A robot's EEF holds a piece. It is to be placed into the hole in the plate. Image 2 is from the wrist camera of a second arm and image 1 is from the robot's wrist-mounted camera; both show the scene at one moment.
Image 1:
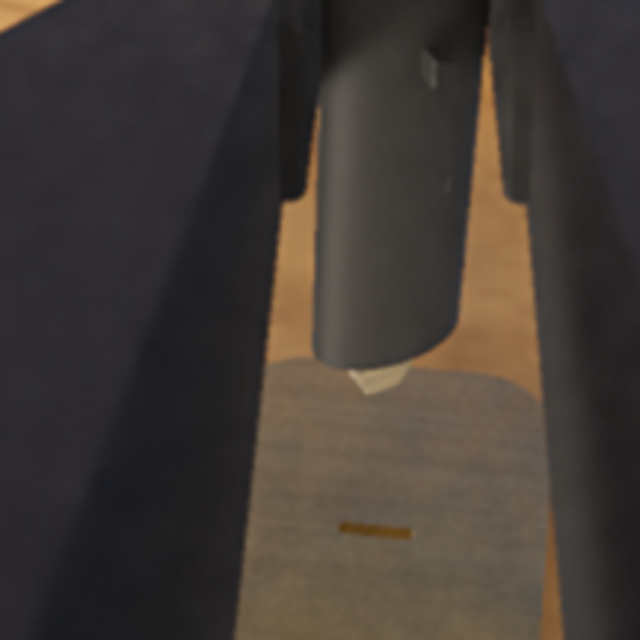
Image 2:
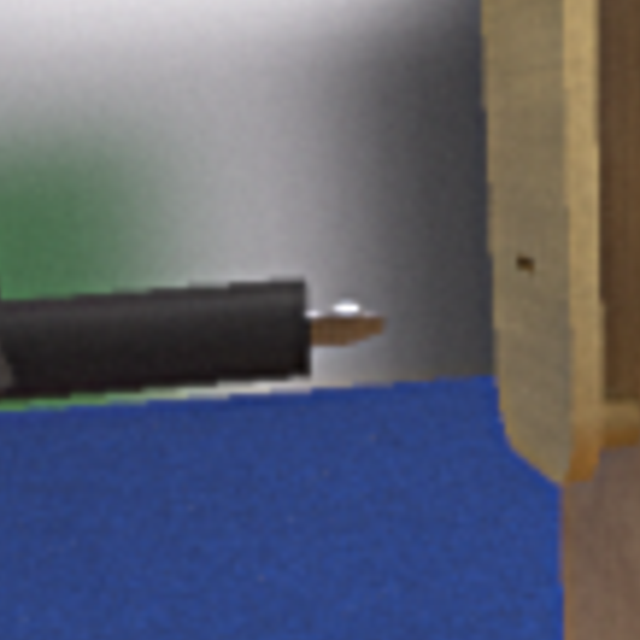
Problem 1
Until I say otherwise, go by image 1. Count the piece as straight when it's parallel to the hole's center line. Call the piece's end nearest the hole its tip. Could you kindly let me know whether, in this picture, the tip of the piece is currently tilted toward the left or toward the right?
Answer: The tip is tilted toward the left.
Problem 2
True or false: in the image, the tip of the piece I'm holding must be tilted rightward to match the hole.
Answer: True
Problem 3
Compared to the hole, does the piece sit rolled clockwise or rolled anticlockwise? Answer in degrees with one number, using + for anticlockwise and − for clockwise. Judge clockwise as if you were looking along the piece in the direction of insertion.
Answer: 34.5
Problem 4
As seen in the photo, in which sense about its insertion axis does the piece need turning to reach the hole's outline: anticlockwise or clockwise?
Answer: clockwise
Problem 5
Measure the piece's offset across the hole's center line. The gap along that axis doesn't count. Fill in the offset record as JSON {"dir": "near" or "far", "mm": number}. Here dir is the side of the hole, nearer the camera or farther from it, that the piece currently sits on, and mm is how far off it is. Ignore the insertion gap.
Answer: {"dir": "far", "mm": 4.2}
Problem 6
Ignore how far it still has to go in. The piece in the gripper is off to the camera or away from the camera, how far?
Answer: Away from the camera, 4.2 mm.
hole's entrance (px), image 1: (375, 530)
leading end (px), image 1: (382, 386)
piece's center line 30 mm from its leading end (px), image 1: (400, 110)
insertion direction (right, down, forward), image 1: [-0.01, 0.82, 0.58]
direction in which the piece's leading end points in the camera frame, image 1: [-0.06, 0.81, 0.58]
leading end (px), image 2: (383, 323)
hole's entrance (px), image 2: (525, 263)
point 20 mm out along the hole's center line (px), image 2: (306, 281)
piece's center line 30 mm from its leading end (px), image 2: (49, 349)
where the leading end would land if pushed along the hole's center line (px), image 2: (526, 311)
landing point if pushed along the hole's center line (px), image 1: (383, 490)
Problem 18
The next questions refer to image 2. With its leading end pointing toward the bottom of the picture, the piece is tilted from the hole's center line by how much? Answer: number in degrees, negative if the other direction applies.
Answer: 0.3
